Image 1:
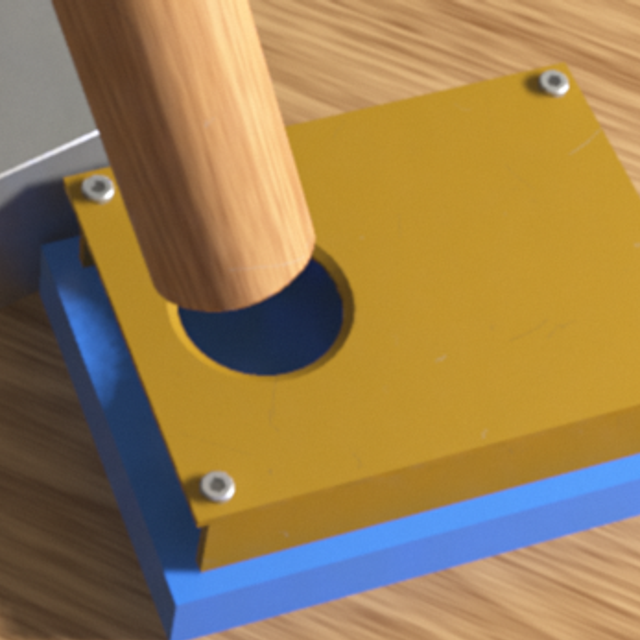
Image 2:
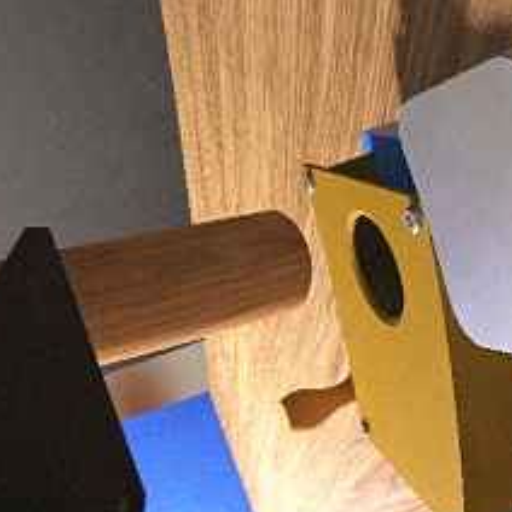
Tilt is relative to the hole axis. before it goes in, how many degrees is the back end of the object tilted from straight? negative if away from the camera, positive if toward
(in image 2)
+25.0°

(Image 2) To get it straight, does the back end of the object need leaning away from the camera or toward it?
Away from the camera

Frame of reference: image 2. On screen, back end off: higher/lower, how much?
Higher, 4.5°

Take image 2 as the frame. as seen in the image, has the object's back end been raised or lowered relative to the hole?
it's been raised.

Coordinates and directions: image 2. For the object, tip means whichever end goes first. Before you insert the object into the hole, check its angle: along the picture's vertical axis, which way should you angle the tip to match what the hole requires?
Up

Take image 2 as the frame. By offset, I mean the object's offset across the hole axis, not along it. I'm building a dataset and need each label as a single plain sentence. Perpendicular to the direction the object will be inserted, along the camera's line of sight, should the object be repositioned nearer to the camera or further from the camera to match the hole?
It should be repositioned nearer to the camera.

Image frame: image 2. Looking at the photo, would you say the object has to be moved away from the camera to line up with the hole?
No

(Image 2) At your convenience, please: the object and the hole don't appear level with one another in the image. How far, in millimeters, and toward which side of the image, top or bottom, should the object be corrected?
Toward the bottom, 12.1 mm
